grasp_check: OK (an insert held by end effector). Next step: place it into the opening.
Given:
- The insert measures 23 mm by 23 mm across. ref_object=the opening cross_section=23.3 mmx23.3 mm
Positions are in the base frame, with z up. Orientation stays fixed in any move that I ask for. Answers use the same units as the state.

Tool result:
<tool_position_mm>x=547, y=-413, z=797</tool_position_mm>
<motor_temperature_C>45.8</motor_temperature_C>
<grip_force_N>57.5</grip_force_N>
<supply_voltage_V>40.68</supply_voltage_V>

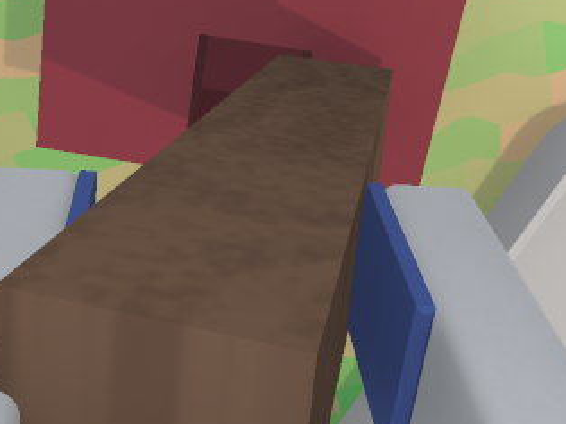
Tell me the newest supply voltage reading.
40.68 V
